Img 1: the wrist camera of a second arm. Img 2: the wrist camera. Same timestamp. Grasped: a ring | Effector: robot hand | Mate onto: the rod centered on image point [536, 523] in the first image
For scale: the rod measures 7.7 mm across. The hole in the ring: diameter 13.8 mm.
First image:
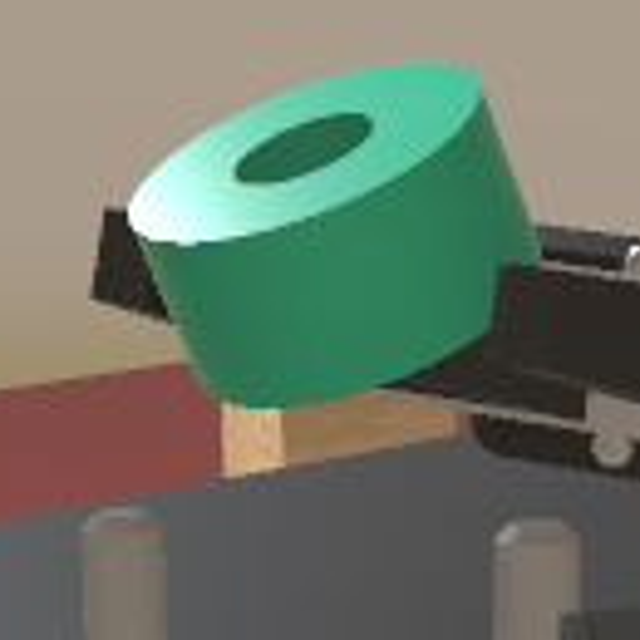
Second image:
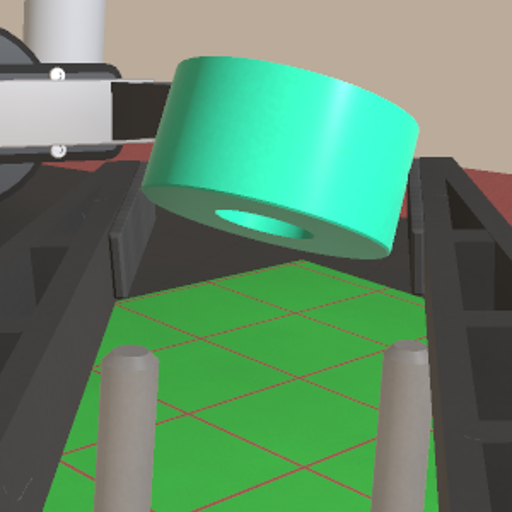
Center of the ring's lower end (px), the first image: (369, 313)
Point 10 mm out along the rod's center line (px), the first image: (535, 416)
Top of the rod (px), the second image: (131, 350)
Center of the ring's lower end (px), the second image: (265, 224)
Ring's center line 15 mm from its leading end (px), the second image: (293, 119)
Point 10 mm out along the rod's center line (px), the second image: (135, 279)
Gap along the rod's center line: 18.7 mm
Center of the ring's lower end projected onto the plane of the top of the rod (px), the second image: (255, 359)
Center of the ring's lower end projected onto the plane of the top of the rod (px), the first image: (372, 509)

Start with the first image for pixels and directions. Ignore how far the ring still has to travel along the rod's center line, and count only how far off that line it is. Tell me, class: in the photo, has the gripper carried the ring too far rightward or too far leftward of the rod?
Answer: It has carried it too far leftward.

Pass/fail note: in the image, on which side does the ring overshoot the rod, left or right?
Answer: Left

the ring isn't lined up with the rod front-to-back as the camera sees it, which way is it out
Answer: back, away from the camera

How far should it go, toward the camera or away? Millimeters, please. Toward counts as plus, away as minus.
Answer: +7.4 mm

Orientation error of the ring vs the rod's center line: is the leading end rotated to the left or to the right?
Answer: Right

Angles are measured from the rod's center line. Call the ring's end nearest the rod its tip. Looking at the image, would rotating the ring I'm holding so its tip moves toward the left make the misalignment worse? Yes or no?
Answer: No

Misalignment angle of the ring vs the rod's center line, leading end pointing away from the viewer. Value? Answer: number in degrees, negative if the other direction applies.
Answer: 16.8

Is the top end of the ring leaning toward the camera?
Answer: Yes
